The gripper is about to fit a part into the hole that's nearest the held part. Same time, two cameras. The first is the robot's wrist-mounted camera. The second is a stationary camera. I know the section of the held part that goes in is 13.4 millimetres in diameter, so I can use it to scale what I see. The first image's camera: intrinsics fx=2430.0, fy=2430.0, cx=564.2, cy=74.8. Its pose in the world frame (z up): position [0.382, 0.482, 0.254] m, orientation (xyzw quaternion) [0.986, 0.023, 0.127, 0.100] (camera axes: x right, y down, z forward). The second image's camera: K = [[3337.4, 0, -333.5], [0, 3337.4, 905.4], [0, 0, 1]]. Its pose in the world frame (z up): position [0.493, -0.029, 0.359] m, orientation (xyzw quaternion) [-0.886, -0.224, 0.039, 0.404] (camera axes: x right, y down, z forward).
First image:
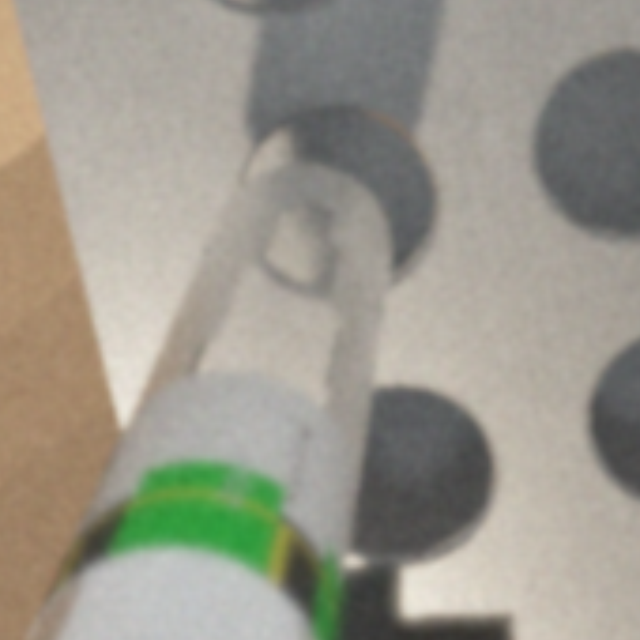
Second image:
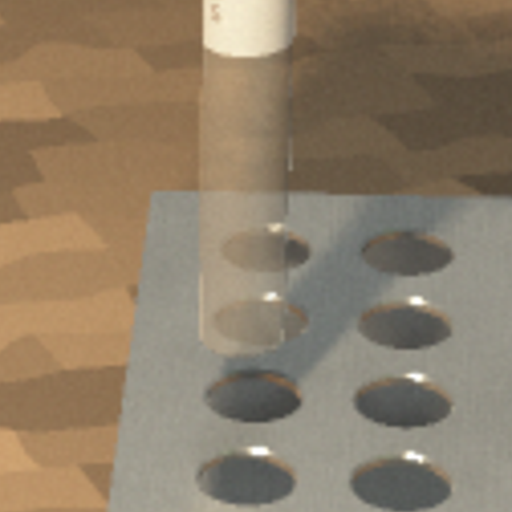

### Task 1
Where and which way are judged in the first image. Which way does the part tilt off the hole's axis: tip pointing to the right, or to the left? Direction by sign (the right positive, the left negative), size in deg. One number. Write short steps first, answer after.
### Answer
Tip at [303, 246]
50 mm back along its center line: [233, 484]
If it were straight, that would be at [268, 532]
The difference has a component of 39.4 px to the left
At about 18.37 px/mm, that's 39.4 / 18.37 = 2.1 mm
Its back end leans asin(2.1 / 50) = 2° that way, so its tip points to the right
Final answer: +2
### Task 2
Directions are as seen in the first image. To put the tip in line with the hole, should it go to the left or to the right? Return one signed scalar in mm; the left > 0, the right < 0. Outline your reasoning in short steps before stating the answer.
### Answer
Tip at [303, 246], hole at [338, 205]
Gap along the axis ≈ 9.7 mm
Pushed straight in, it lands at [308, 208]
Its miss has a component of 29.5 px to the left
Scale that way ≈ 12.76 px/mm
Offset = 29.5 / 12.76 = 2.3 mm
Final answer: -2.3
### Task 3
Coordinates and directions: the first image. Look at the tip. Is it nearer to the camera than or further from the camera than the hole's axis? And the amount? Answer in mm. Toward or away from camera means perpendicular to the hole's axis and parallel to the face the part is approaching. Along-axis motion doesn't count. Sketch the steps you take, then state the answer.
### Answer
The first image: tip at [303, 246], hole at [338, 205]
The second image: tip at [241, 341], hole at [254, 395]
Let g be the gap along the axis, d the offset away from the first image's camera, and s the offset to the right in the first image
s ≈ -2.3 mm
In the first image it looks 3.3 mm out along the axis: 0.3 g + 0.95 d + 0.02 s = 3.3
In the second image it looks 8.4 mm out along the axis: 0.85 g - 0.5 d - 0.17 s = 8.4
Solving: g = 9.7 mm, d = 0.5 mm
Final answer: 0.5 mm further
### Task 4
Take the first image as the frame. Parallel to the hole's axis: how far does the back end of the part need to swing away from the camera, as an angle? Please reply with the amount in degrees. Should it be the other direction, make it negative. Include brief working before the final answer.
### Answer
Tip at [303, 246]
50 mm back along its center line: [233, 484]
If it were straight, that would be at [268, 532]
The difference has a component of 43.7 px nearer to the camera
At about 16.92 px/mm, that's 43.7 / 16.92 = 2.6 mm
Its back end leans asin(2.6 / 50) = 3° that way, so its tip points further from the camera
Final answer: +3
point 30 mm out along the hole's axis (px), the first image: [327, 338]
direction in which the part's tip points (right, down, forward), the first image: [-0.03, -0.19, 0.98]
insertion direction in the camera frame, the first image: [-0.07, -0.25, 0.97]
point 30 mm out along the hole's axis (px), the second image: [262, 229]
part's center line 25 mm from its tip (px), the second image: [244, 196]
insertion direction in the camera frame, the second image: [0.07, 0.76, 0.65]
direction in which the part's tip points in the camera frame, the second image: [0.09, 0.80, 0.60]
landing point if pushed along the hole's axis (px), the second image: [239, 394]
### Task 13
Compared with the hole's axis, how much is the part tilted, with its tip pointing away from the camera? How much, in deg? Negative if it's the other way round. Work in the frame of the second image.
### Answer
-4
